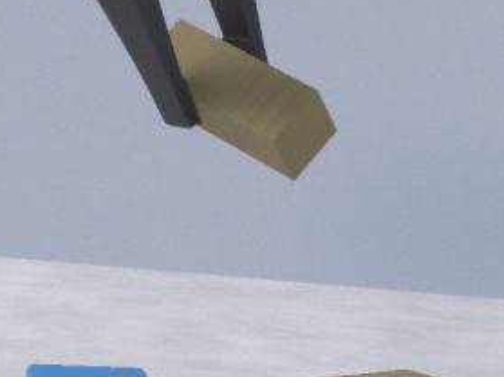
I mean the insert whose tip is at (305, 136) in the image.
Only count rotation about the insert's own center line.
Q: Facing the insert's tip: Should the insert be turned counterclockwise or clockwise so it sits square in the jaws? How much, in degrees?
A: 21 degrees clockwise
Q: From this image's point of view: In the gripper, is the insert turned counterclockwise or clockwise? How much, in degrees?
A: 21 degrees counterclockwise
